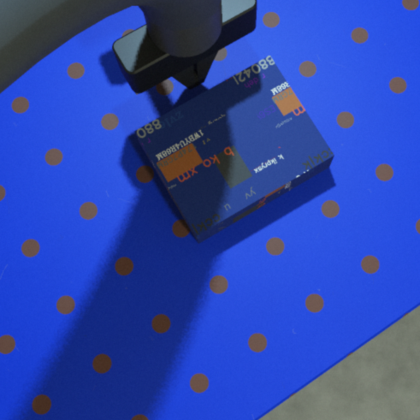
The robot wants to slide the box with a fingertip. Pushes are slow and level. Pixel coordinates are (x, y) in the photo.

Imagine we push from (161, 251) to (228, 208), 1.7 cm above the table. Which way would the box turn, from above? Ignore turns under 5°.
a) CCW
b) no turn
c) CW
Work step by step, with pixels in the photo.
In the photo, it goes mostly right.
The center of mass is at (234, 149).
The push's line passes below the center of mass.
Pushing right, below the center of mass, turns it counterclockwise.
Answer: a
